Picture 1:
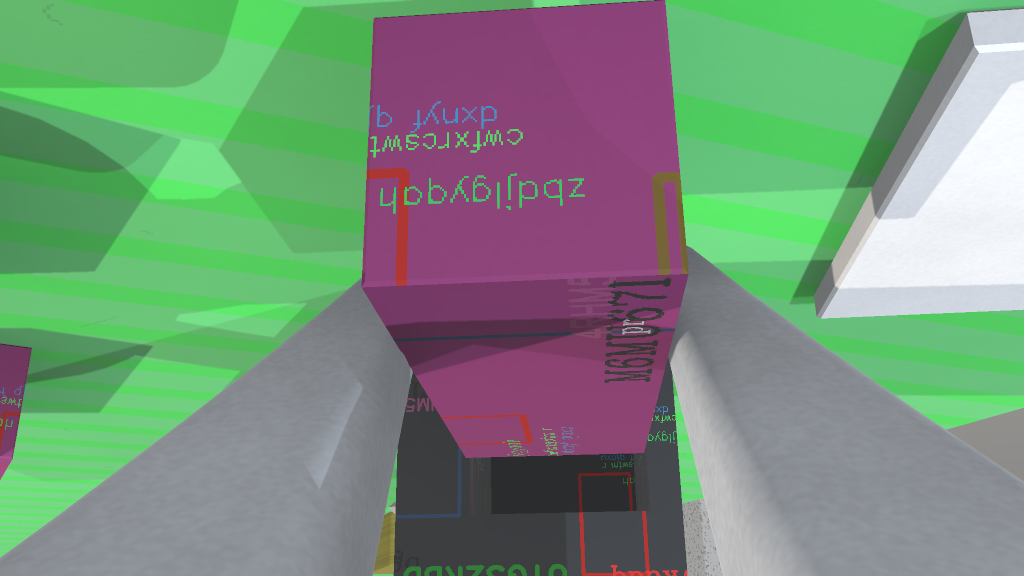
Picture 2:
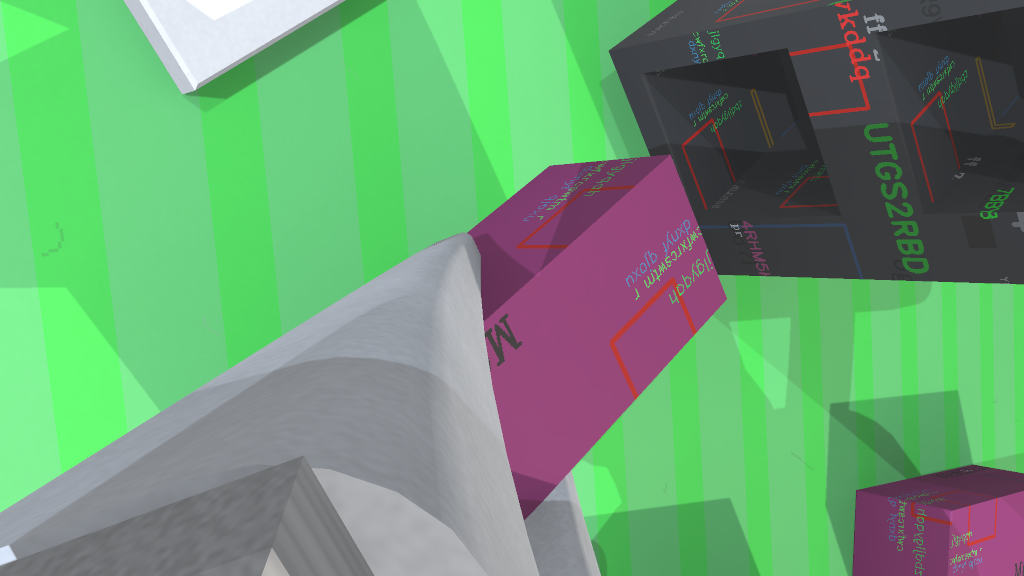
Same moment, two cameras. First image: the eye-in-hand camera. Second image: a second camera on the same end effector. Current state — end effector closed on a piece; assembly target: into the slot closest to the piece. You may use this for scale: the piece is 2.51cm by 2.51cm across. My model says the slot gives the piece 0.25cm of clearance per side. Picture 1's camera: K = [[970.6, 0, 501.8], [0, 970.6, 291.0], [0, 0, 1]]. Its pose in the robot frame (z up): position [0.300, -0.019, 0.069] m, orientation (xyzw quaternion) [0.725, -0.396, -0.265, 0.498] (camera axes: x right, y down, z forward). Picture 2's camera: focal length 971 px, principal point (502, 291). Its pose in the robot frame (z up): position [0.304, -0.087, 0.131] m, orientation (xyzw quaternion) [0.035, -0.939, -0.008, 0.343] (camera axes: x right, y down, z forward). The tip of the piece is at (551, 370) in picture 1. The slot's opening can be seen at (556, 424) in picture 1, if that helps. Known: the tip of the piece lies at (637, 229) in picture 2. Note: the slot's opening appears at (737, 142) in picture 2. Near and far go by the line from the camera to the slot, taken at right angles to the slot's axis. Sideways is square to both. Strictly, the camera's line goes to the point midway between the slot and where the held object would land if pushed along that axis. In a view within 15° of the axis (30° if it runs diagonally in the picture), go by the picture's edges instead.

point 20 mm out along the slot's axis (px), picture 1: (553, 393)
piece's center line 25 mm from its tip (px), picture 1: (544, 313)
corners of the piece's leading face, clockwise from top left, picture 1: (466, 293), (633, 286), (643, 453), (466, 458)
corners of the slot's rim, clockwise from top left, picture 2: (640, 73), (787, 48), (841, 215), (696, 219)
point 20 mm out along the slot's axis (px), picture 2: (672, 202)
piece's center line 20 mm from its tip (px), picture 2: (559, 301)
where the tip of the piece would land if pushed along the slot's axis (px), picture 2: (731, 142)
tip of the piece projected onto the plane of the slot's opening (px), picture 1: (557, 417)
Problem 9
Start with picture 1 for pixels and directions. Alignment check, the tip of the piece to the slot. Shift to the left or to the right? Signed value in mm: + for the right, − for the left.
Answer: -0.1
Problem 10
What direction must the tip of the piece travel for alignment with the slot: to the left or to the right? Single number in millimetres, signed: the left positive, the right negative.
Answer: 0.1
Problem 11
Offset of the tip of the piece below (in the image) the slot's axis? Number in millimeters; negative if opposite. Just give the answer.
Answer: -1.3
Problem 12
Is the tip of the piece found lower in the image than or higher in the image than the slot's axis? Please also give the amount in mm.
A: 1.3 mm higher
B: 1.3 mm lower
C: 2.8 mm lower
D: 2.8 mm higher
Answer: A
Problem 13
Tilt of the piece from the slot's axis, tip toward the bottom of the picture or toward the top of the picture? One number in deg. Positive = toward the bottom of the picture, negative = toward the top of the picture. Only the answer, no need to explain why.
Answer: -0.3
